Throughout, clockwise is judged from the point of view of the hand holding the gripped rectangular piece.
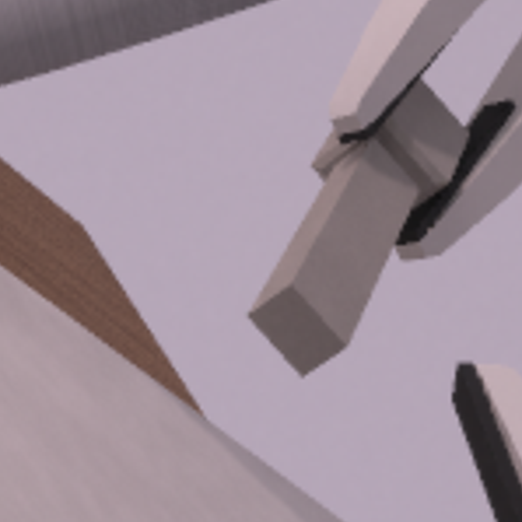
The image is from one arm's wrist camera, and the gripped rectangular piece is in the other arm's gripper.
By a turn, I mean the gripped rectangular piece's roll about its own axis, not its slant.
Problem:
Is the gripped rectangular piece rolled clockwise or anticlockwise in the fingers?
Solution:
clockwise
